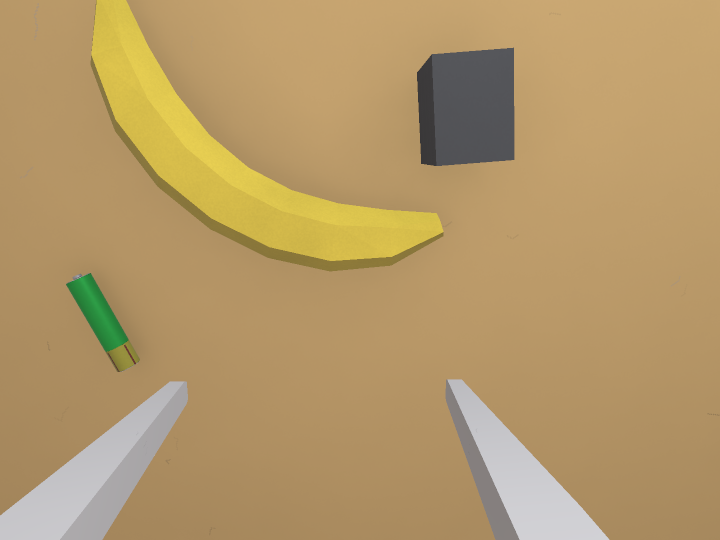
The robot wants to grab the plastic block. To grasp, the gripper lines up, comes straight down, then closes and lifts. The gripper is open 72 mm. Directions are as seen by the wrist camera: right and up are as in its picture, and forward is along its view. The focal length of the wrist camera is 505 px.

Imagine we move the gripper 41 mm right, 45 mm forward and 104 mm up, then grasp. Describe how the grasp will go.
It's held firmly, and lifts cleanly.
